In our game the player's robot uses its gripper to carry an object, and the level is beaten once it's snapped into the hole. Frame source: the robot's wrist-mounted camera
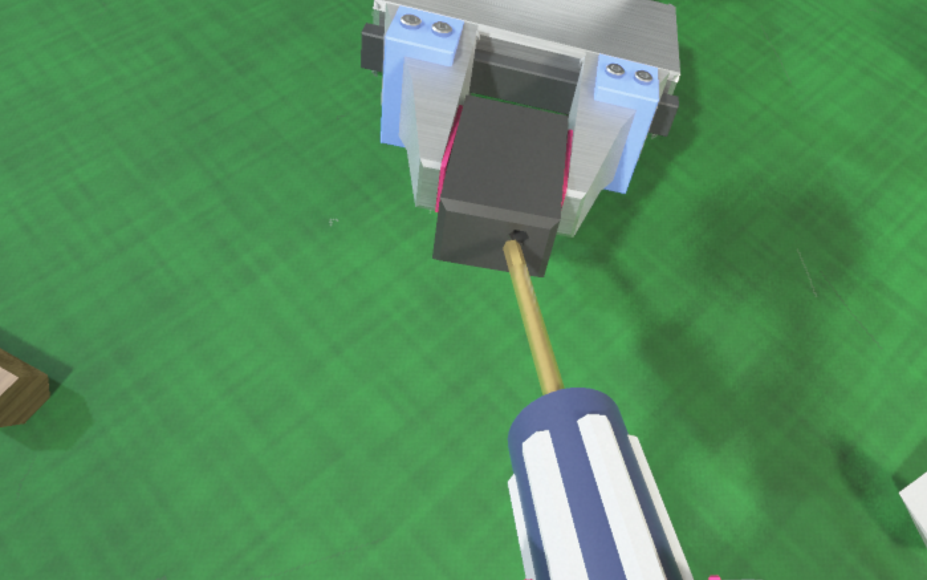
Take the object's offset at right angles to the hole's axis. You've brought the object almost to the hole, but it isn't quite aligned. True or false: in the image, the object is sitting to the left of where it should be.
True
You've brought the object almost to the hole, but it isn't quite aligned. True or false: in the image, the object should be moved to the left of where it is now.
False
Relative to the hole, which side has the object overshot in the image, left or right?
Left
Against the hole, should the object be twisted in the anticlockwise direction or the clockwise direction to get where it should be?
clockwise
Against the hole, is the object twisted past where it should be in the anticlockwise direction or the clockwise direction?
anticlockwise
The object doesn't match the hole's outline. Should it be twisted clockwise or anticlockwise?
clockwise
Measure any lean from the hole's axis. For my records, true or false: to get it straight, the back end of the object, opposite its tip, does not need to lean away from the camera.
False
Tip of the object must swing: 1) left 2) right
2
